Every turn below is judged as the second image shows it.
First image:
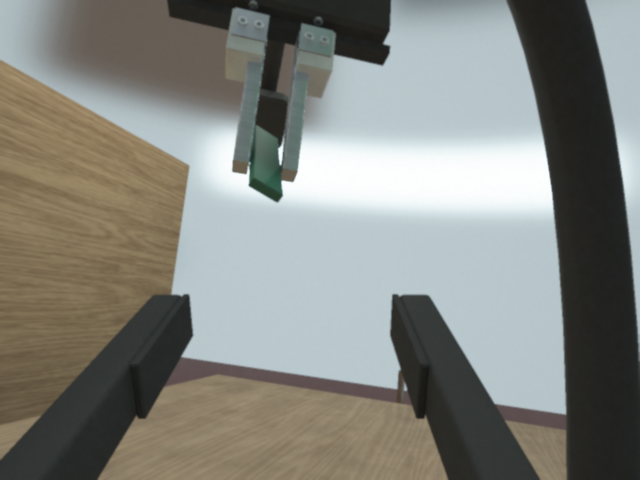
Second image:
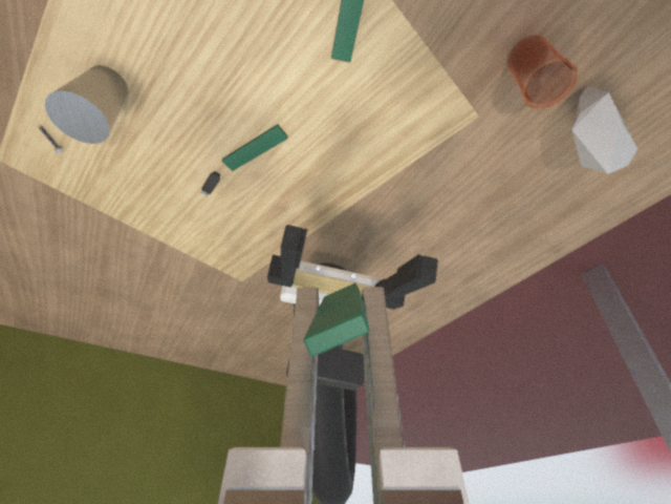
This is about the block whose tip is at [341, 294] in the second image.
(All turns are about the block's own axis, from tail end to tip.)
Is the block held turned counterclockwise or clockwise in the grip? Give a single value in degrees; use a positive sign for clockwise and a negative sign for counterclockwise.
-24
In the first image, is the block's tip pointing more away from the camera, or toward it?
toward
